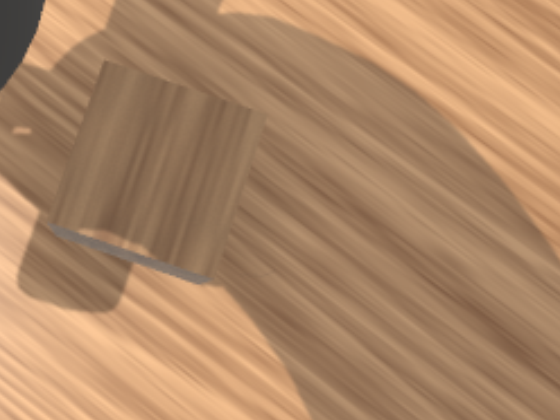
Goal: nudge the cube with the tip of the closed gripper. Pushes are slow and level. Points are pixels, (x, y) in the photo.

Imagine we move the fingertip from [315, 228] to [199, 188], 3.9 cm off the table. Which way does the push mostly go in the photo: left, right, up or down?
left

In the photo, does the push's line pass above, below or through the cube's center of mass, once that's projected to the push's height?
Through it

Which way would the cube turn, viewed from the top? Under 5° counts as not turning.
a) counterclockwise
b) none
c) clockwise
b
